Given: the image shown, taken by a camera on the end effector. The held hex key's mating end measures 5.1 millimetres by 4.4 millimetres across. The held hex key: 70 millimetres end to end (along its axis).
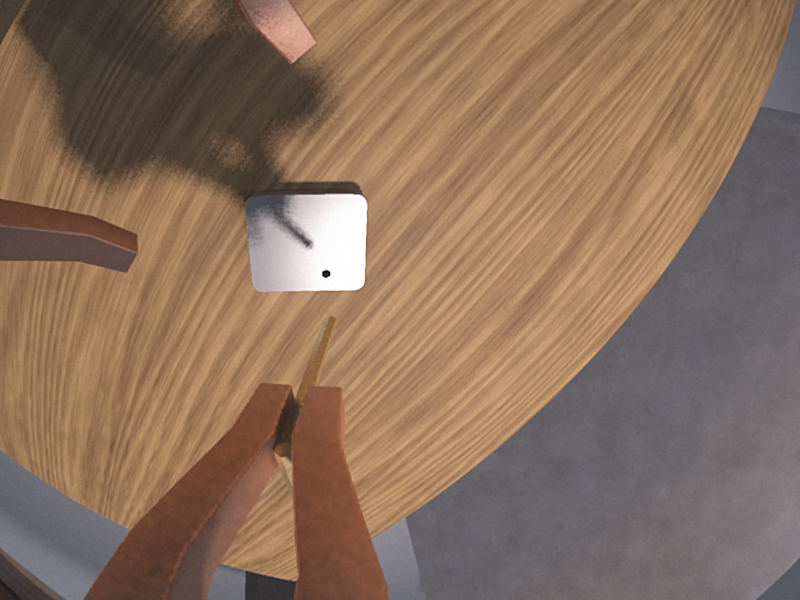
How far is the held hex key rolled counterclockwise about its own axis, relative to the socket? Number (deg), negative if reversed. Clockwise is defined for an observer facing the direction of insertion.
4
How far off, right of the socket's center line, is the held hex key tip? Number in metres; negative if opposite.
0.002
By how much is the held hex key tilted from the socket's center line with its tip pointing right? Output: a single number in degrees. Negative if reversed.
11
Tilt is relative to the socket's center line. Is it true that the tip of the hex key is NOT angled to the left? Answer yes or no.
yes
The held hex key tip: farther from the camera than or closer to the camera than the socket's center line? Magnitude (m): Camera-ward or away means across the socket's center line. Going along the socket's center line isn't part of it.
Farther, 0.002 m
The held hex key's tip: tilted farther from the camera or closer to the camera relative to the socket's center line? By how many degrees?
0 degrees
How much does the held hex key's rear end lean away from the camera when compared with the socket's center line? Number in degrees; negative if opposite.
0
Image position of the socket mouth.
(326, 273)
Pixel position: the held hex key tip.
(331, 320)
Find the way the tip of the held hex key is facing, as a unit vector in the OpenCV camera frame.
[0.00, -0.44, 0.90]
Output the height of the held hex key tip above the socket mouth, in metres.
0.044 m
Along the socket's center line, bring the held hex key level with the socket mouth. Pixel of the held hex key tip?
(329, 277)
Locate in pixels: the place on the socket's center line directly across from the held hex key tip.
(326, 316)
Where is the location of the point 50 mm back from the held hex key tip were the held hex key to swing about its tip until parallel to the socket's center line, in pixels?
(336, 408)
